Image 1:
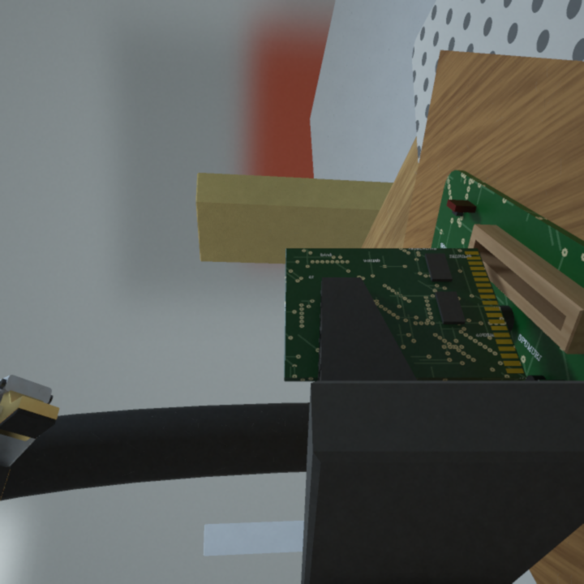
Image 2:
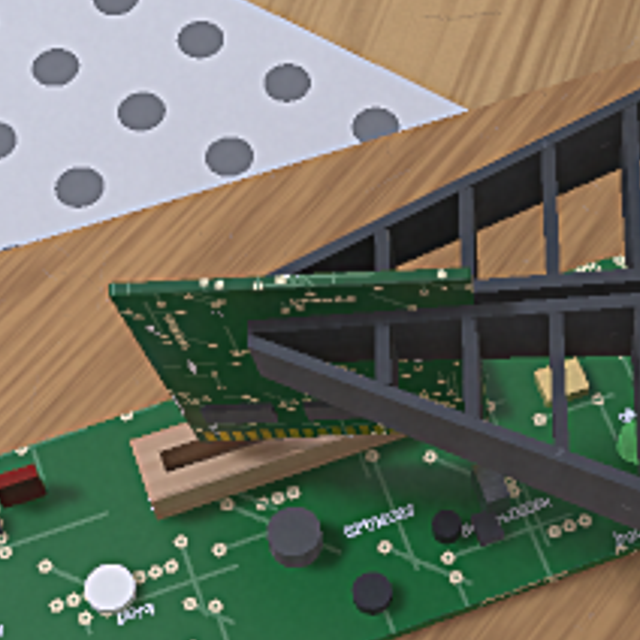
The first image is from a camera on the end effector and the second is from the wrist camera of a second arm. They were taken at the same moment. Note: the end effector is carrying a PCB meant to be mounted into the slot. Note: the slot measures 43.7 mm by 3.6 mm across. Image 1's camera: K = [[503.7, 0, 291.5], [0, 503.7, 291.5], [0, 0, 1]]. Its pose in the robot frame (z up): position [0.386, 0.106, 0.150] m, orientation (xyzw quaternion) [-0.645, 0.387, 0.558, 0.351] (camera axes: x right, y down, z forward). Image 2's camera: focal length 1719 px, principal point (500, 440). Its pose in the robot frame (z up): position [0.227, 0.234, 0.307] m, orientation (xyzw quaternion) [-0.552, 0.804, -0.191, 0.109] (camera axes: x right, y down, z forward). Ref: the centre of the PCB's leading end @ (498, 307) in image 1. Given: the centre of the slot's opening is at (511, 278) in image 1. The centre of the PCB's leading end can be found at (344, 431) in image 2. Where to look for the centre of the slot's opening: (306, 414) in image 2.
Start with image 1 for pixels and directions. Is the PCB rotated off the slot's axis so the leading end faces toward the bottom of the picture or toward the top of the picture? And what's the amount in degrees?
up, 1°
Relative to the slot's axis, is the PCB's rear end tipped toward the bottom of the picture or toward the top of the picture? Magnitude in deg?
down, 1°
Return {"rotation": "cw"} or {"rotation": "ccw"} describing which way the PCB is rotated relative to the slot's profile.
{"rotation": "cw"}
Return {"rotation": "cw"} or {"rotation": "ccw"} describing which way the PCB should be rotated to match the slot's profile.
{"rotation": "ccw"}
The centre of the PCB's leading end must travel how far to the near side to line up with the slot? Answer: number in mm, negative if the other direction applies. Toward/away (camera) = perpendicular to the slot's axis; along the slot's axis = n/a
-1
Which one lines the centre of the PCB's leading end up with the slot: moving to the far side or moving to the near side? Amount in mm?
far side, 1 mm
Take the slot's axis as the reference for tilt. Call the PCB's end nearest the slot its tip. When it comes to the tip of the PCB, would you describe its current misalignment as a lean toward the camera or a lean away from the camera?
Toward
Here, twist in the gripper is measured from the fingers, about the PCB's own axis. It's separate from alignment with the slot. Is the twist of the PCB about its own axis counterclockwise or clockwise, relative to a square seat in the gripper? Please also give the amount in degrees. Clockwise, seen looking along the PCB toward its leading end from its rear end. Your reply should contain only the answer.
0°
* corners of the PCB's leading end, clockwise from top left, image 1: (478, 248), (527, 376), (524, 381), (476, 253)
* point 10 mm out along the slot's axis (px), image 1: (473, 277)
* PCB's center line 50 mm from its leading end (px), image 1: (294, 307)
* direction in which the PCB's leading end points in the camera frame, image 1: [1.00, 0.00, 0.00]
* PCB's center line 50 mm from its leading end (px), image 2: (292, 288)
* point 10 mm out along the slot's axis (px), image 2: (302, 383)
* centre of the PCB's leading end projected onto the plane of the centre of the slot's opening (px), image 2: (345, 441)
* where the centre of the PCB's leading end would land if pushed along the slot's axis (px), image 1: (512, 307)
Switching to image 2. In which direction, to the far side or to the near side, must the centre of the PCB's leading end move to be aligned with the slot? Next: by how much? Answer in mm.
far side, 5 mm
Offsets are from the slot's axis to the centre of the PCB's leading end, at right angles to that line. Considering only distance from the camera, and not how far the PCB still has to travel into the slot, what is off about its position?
It is too close to the camera
